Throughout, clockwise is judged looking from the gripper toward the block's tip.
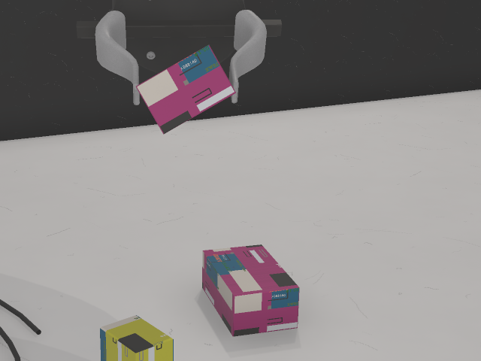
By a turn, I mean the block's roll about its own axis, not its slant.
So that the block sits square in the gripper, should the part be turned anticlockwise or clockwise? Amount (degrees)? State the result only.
29 degrees anticlockwise
